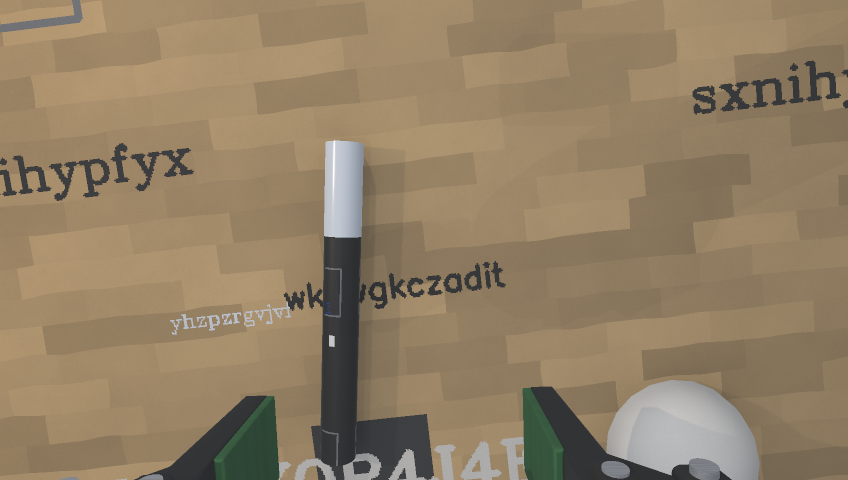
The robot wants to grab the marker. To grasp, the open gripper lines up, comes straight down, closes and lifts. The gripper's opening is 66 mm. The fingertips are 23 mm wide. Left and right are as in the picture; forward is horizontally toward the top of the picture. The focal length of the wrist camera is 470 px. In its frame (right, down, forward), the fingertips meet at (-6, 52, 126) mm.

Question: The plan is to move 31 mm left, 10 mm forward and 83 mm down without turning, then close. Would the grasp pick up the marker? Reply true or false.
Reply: true

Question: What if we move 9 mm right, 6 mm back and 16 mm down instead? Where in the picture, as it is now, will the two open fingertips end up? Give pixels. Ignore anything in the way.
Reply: (323, 430) and (541, 423)

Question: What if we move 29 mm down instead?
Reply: (305, 393) and (505, 386)

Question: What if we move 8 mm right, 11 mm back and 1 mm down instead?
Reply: (308, 474) and (550, 467)

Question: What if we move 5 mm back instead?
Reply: (278, 456) and (522, 448)
